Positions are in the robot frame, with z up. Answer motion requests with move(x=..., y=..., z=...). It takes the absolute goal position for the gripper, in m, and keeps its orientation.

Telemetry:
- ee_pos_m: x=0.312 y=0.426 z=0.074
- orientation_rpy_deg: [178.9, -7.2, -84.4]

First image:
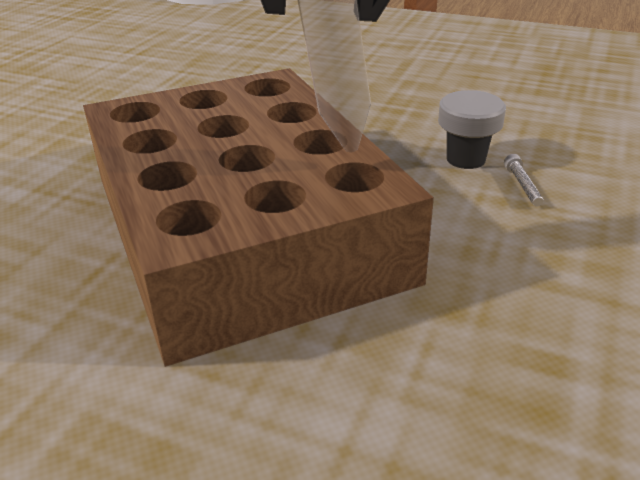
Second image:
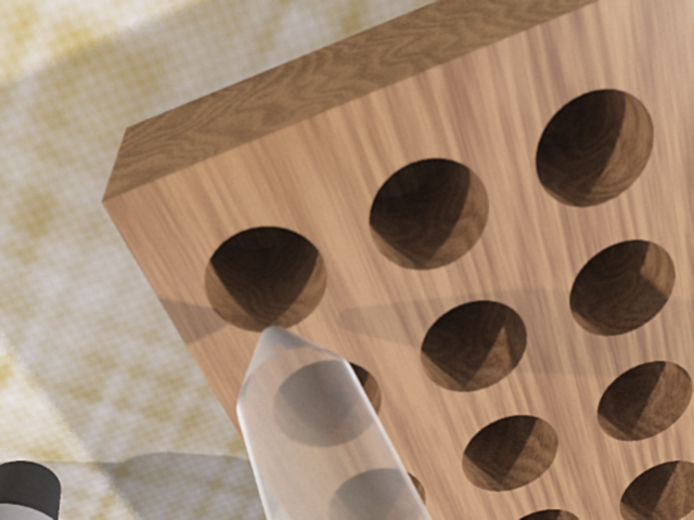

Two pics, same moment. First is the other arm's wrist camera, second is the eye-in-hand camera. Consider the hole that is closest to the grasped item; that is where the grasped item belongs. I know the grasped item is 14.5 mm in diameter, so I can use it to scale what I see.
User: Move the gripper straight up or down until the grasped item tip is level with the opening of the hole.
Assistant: move(x=0.312, y=0.426, z=0.068)
